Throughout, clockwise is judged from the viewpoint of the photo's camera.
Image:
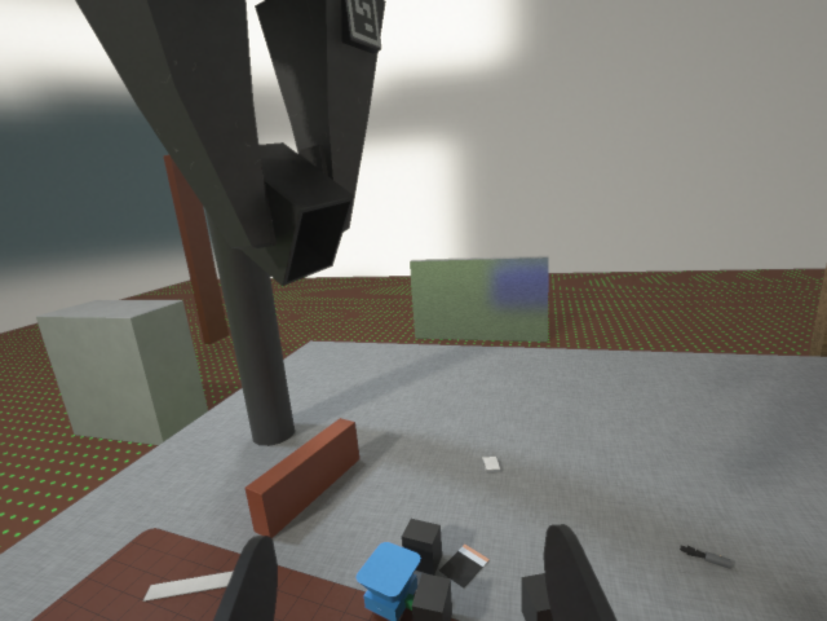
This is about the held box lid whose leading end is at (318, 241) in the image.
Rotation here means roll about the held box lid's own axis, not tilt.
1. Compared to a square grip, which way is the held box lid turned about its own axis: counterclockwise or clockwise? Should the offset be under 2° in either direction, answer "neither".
counterclockwise
